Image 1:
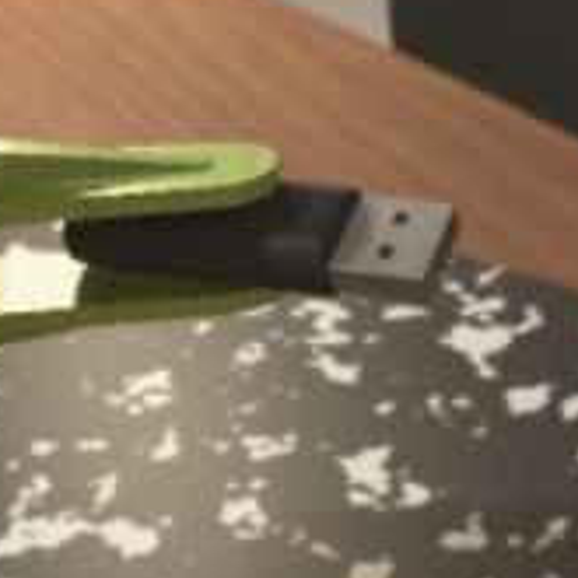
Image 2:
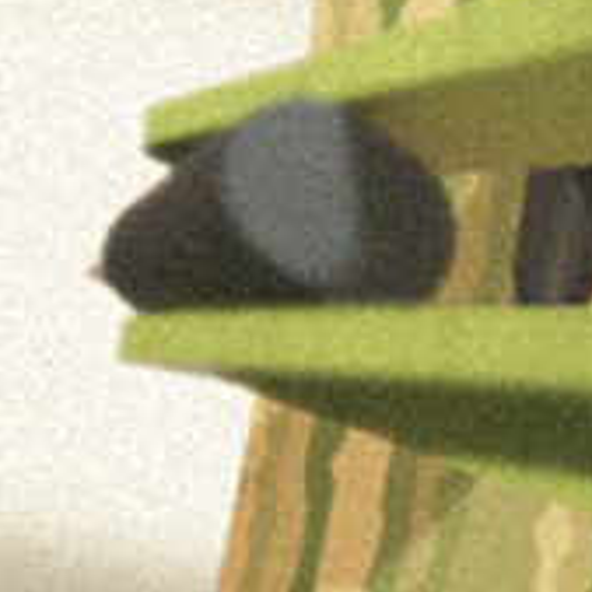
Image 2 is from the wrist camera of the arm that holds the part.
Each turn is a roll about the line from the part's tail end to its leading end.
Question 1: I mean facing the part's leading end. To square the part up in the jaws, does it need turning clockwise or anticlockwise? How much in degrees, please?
23° clockwise

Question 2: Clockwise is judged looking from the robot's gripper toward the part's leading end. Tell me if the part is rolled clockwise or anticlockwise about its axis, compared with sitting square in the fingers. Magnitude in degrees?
23° clockwise

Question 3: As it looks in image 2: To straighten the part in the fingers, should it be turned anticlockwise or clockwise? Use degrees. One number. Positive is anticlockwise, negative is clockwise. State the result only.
+23

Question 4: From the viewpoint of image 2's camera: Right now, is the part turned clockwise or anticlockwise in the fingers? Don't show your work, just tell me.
clockwise
